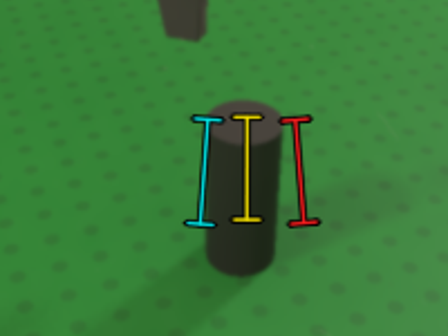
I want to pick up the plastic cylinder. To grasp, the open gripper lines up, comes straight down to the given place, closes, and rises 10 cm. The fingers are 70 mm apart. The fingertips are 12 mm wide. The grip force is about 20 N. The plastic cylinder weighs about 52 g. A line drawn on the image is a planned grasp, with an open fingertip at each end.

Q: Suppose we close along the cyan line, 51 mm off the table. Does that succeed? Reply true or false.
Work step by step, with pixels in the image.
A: Open fingertips: (200, 223) and (207, 119)
Way in: clear.
The fingers overlap it by 22 mm from their tips.
They only catch its edge, so the first finger pushes it aside.
Answer: false
